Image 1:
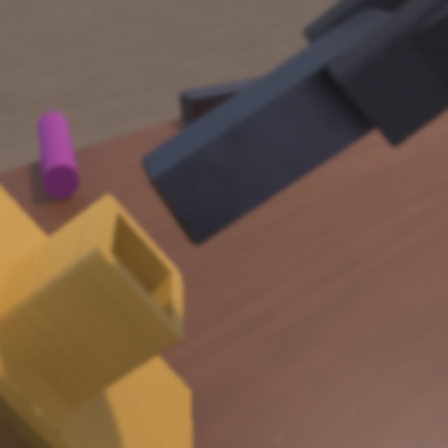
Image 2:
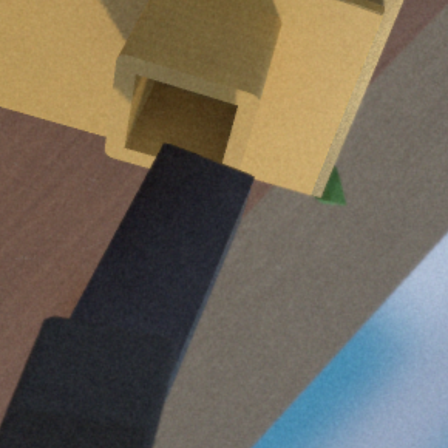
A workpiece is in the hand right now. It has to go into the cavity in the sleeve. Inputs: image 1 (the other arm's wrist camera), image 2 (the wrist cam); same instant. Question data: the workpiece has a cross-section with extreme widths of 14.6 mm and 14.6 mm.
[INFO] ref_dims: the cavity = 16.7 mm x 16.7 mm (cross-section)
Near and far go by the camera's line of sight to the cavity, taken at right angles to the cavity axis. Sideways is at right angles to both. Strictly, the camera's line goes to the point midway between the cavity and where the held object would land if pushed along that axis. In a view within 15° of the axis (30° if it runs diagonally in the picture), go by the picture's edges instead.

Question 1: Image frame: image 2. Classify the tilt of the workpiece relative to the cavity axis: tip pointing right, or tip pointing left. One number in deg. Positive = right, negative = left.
5
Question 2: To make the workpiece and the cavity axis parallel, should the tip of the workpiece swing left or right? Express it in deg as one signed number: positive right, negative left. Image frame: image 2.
-5
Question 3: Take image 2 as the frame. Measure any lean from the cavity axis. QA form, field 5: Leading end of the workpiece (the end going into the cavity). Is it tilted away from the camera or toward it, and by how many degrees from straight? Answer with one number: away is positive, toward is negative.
-11°
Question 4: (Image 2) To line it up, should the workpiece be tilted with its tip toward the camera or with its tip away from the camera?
Tilt it 11° with its tip away from the camera.
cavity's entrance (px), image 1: [143, 262]
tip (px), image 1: [165, 202]
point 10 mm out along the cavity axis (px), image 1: [186, 232]
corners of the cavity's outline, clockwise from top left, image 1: [117, 210], [171, 271], [171, 319], [110, 252]
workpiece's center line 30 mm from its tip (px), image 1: [307, 108]
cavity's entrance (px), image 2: [179, 127]
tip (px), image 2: [205, 181]
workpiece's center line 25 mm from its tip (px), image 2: [142, 315]
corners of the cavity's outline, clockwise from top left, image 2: [135, 74], [238, 105], [219, 174], [124, 148]
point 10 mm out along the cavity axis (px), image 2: [164, 166]
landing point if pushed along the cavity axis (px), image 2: [219, 139]
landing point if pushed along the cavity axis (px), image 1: [119, 235]
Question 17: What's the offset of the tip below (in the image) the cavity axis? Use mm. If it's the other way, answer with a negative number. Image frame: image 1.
-6.4
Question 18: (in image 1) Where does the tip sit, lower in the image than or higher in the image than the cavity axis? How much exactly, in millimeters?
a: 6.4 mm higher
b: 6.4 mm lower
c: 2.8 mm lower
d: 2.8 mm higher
a
